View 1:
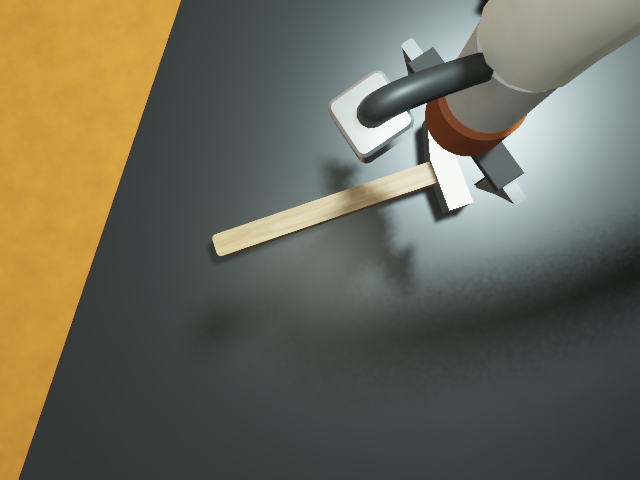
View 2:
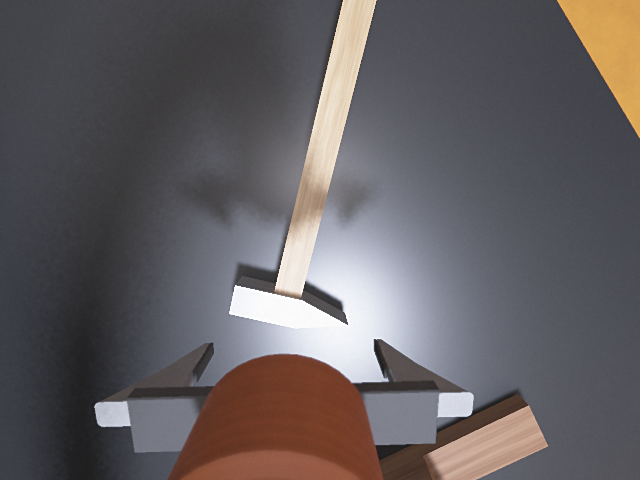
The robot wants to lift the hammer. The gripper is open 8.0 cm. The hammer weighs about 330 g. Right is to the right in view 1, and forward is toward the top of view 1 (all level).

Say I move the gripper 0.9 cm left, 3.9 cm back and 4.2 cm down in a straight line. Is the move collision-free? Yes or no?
Yes
